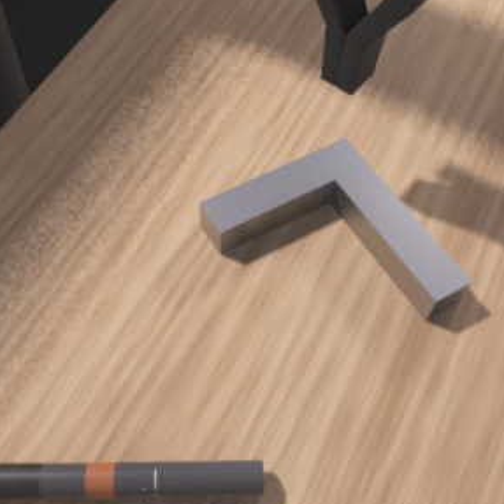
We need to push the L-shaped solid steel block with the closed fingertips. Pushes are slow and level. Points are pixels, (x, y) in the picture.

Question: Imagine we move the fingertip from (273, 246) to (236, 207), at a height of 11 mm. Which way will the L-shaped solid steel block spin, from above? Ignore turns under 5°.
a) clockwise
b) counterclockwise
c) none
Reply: a
